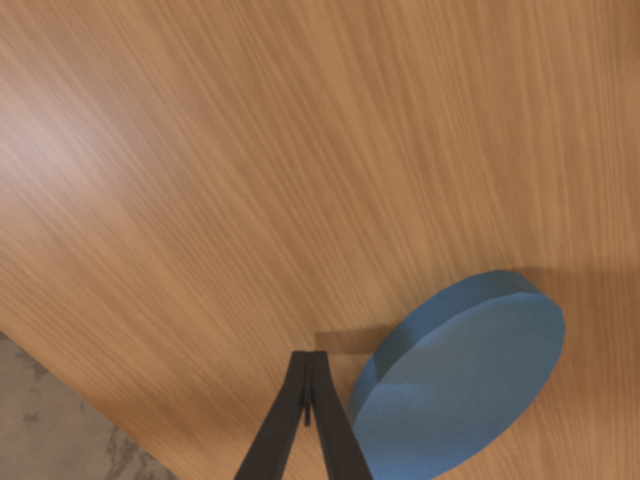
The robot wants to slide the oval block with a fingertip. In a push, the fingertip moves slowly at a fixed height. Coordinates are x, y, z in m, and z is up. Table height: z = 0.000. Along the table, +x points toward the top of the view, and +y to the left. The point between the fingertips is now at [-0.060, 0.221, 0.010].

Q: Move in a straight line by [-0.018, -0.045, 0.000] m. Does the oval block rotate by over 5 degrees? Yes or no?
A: No
